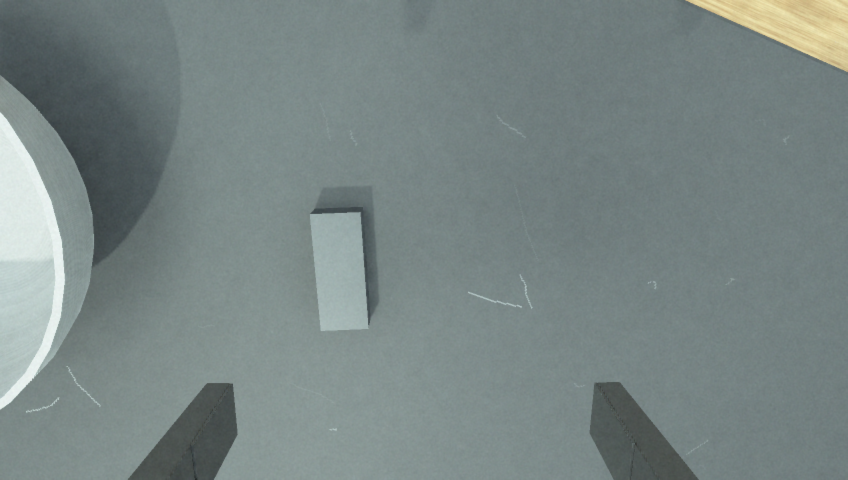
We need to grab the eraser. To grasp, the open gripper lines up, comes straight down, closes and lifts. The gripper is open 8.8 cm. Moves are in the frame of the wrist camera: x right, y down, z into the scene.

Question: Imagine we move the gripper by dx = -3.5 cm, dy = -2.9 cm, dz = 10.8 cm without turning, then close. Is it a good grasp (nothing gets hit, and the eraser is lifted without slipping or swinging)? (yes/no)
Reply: yes
